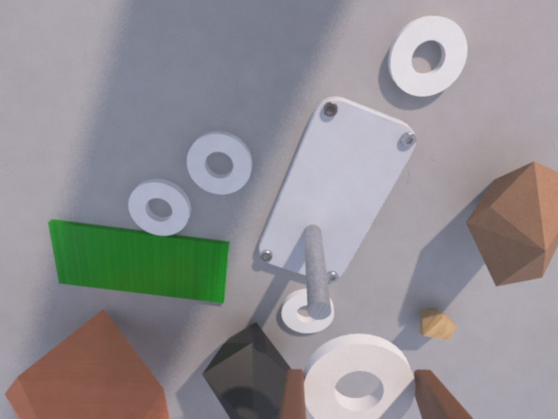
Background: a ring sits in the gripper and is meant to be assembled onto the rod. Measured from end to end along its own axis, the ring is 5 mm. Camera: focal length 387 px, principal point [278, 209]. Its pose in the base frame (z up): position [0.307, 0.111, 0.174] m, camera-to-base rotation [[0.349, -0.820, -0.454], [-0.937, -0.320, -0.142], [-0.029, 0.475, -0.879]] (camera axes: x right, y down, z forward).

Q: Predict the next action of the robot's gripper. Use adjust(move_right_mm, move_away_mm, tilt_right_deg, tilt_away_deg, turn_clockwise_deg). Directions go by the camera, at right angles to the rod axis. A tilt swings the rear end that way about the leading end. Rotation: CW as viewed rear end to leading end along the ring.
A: adjust(-9.0, 7.6, -2, 11, 0)
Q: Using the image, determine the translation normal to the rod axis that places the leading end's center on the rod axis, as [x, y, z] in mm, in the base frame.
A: [-11.1, 4.1, 0.0]
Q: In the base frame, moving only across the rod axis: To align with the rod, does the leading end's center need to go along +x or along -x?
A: -x
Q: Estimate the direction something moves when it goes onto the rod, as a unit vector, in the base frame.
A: [0.00, 0.00, -1.00]
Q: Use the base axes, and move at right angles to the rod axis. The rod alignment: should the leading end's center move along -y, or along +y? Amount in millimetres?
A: 4.1 mm +y
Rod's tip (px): [319, 311]
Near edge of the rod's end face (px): [318, 302]
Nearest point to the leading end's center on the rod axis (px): [327, 398]
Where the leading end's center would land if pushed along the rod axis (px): [341, 293]
